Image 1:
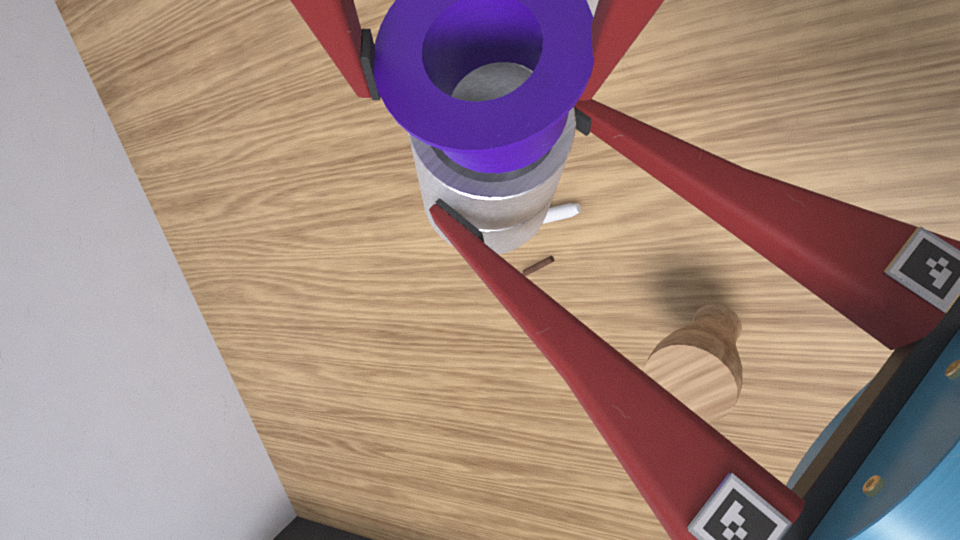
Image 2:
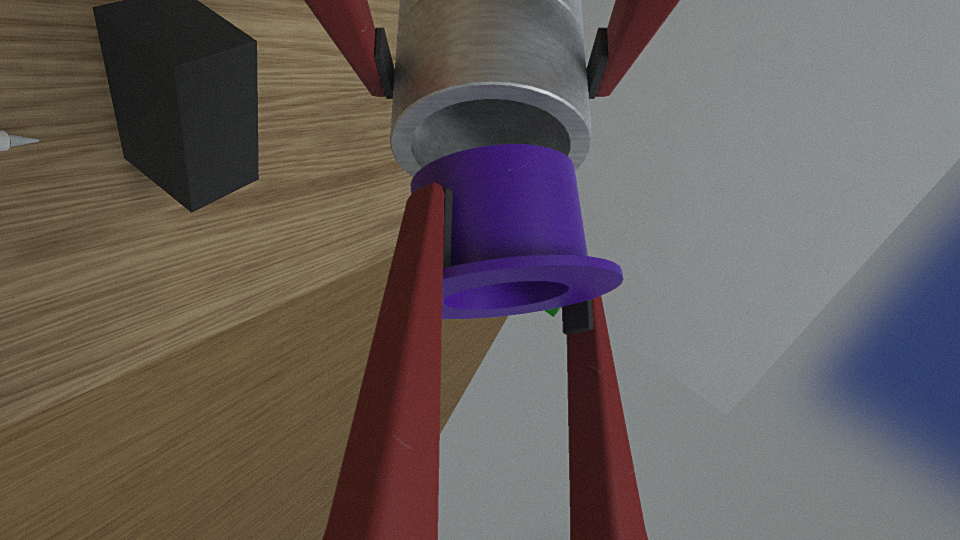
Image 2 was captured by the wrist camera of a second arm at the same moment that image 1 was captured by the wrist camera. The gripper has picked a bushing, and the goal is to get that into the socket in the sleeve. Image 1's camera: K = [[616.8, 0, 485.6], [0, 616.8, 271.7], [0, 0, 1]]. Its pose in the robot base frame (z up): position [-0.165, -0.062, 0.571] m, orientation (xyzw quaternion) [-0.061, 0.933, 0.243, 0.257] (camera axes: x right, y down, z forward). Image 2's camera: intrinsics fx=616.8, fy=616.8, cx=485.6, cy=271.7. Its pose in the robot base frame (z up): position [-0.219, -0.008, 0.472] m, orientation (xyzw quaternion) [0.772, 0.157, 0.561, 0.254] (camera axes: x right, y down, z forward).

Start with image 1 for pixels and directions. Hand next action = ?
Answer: Tilt the bushing's rear end 11° to the right, pivoting on its leading end. Shift the bushing 1.5 mm to the left and 1.7 mm away from the viewer. Then push it straight in.
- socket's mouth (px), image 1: (491, 119)
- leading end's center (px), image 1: (498, 107)
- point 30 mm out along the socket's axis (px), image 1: (496, 59)
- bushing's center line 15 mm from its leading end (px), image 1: (489, 76)
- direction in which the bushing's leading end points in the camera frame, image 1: [0.16, 0.25, 0.95]
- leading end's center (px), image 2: (492, 181)
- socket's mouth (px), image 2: (490, 150)
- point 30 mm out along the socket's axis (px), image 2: (491, 264)
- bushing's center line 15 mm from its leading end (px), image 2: (499, 242)
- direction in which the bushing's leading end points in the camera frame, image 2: [-0.11, -0.97, 0.24]
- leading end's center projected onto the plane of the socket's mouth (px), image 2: (492, 144)
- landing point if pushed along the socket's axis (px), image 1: (496, 125)

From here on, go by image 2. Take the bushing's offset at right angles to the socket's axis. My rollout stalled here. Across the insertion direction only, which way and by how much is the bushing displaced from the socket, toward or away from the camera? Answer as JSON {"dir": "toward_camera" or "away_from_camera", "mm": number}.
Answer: {"dir": "toward_camera", "mm": 2.2}

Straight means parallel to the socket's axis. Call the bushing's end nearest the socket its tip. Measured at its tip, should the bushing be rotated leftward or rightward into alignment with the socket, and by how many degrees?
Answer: Rightward, 6°

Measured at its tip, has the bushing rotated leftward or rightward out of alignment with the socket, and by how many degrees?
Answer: Leftward, 6°

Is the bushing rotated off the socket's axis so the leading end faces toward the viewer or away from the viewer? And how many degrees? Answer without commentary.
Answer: toward, 9°

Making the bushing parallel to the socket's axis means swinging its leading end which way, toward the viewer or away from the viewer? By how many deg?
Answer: away, 9°
